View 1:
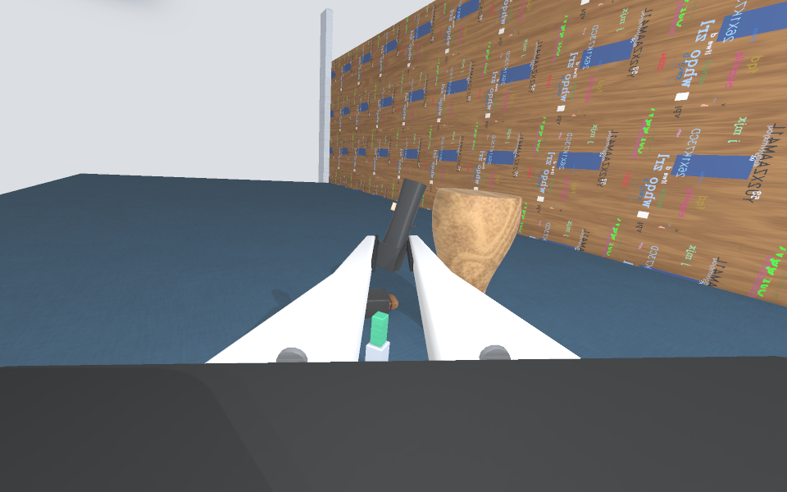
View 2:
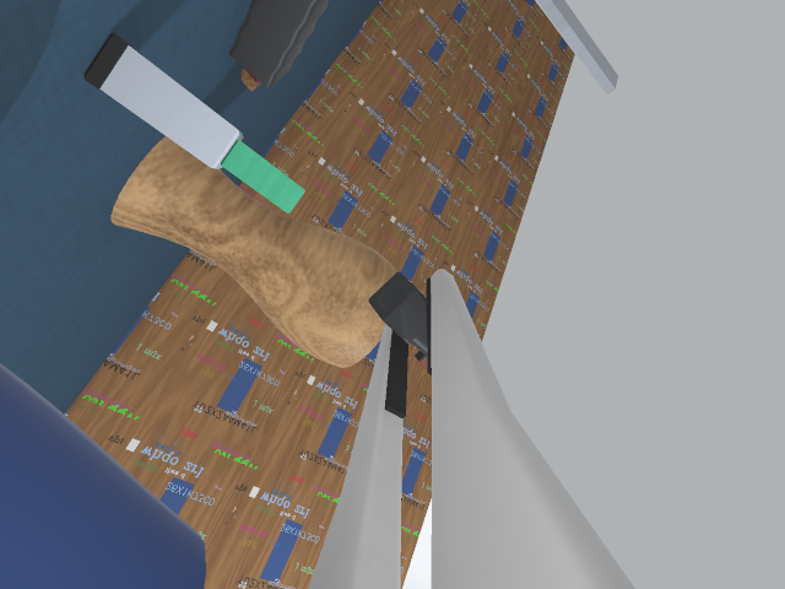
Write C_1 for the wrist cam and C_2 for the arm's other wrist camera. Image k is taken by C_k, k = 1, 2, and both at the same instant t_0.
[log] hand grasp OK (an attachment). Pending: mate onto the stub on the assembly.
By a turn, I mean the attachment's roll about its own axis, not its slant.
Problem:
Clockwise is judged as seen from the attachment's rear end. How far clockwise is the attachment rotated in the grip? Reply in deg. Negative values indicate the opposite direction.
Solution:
23
